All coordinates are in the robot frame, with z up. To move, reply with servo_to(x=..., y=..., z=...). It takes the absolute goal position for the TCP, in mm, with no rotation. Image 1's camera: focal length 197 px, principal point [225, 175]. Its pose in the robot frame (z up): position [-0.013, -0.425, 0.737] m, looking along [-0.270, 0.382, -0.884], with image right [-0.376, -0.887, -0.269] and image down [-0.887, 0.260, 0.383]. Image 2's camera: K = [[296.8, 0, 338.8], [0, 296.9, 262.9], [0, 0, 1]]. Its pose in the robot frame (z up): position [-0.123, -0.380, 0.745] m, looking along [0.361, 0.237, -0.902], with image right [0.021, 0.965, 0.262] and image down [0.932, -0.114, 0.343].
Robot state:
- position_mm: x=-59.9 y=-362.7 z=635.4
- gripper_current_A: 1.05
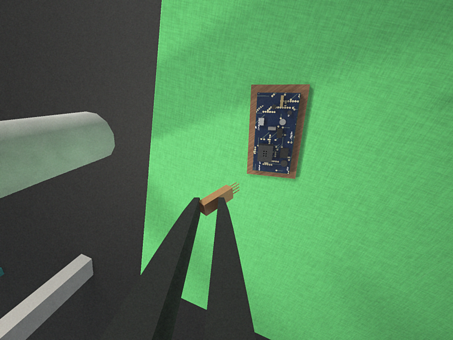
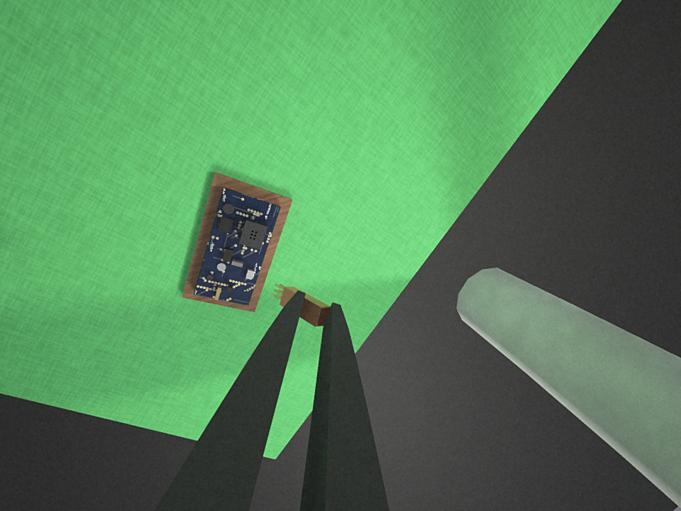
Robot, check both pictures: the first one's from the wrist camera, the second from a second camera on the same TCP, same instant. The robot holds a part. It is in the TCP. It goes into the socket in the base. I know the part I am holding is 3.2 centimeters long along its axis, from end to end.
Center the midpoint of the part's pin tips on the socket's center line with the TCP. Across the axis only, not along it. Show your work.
Now at x=-59.9 y=-362.7 z=635.4
Move by x=-5.0 y=-10.1 z=0.0
x: -59.9 - 5.0 = -64.9
y: -362.7 - 10.1 = -372.8
z: 635.4 + 0.0 = 635.4
So: servo_to(x=-64.9, y=-372.8, z=635.4)
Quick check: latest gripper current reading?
1.05 A
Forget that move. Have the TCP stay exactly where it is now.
servo_to(x=-59.9, y=-362.7, z=635.4)
